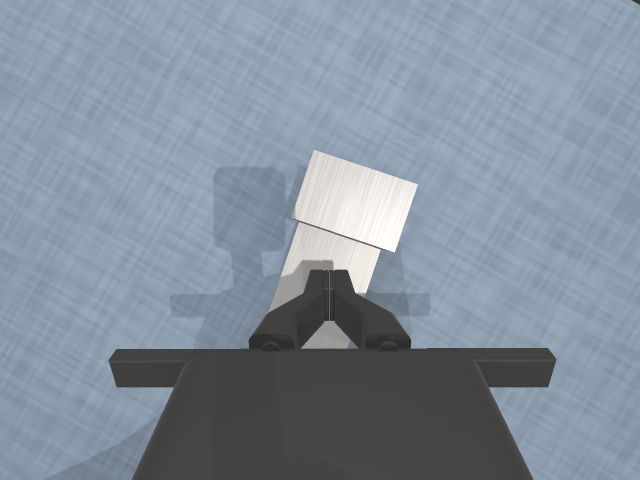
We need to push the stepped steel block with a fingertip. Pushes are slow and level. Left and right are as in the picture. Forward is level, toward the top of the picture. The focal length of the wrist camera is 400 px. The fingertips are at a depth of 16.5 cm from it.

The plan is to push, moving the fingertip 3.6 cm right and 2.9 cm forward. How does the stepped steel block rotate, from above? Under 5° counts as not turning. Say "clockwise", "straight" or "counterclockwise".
counterclockwise
